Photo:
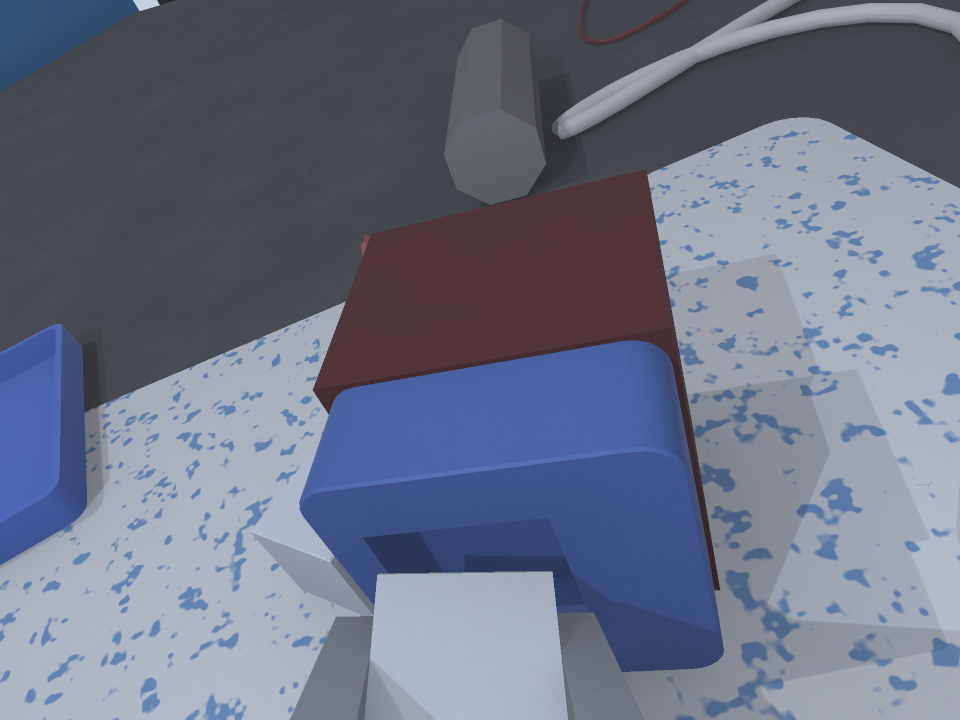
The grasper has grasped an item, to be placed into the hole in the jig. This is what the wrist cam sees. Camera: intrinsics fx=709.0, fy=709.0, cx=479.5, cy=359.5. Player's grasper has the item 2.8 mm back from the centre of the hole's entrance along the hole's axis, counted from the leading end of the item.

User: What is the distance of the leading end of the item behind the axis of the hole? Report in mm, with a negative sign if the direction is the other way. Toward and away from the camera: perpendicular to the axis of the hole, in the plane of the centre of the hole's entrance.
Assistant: 4.4
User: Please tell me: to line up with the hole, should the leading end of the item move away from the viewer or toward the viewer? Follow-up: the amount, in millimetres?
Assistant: 4.4 mm toward
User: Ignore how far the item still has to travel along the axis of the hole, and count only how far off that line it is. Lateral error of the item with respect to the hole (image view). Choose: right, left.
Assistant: Left
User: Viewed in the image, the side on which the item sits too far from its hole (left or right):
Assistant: Left
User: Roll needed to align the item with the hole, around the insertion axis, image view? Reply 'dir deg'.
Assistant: ccw 19
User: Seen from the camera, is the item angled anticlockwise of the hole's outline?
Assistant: No
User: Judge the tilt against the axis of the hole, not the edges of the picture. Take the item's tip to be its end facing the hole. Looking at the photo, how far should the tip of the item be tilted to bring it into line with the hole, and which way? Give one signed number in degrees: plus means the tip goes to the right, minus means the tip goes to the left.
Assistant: 7°
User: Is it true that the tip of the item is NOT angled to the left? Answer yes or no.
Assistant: no
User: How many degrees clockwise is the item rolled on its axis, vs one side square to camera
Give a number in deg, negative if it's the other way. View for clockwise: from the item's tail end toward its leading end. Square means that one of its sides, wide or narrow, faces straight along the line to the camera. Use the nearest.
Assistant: 0
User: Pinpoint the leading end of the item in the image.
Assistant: (465, 611)
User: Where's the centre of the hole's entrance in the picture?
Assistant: (482, 580)
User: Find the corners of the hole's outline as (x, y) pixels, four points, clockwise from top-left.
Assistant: (362, 537), (548, 517), (591, 618), (429, 629)
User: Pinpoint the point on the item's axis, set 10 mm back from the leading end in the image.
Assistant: (466, 682)
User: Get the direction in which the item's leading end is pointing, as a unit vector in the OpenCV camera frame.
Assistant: [-0.02, -0.70, 0.71]
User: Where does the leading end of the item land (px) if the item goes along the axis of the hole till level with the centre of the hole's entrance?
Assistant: (467, 593)
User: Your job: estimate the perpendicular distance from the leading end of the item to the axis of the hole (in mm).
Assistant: 4.8
